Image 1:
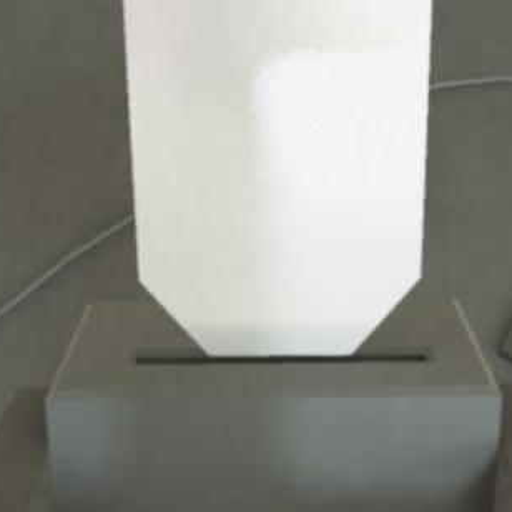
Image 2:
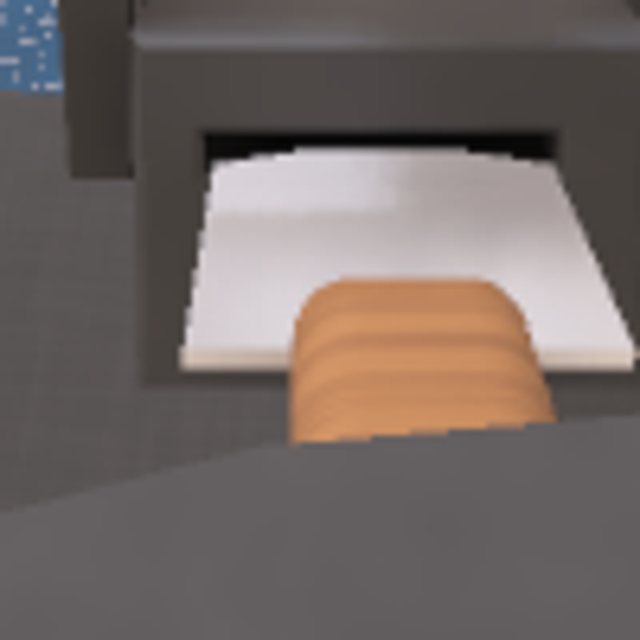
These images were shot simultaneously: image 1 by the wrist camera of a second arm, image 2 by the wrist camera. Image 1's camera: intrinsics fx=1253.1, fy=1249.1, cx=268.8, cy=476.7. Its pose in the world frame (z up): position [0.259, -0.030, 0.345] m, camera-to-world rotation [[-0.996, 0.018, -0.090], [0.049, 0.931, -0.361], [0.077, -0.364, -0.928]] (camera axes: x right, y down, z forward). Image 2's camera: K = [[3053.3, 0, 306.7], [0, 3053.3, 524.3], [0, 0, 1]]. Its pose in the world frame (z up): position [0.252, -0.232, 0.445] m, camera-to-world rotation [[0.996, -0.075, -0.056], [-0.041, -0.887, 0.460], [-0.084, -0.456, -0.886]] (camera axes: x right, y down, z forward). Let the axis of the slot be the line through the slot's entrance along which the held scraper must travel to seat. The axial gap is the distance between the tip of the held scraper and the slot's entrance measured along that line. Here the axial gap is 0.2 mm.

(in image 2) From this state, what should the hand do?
It's lined up and straight, so push it straight in.
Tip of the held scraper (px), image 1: (280, 353)
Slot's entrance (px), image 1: (280, 355)
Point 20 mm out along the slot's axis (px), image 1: (278, 155)
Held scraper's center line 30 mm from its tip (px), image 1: (277, 43)
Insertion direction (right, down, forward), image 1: [0.01, 0.91, 0.42]
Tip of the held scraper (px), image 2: (381, 155)
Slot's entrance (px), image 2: (381, 154)
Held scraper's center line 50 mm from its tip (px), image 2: (398, 280)
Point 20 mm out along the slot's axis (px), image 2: (387, 198)
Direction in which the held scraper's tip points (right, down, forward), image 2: [0.00, -0.29, 0.96]
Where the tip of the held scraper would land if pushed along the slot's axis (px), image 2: (381, 154)
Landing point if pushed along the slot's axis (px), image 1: (280, 355)
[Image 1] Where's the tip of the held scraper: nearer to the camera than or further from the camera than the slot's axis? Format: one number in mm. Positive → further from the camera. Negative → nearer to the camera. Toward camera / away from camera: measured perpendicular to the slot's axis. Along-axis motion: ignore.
0
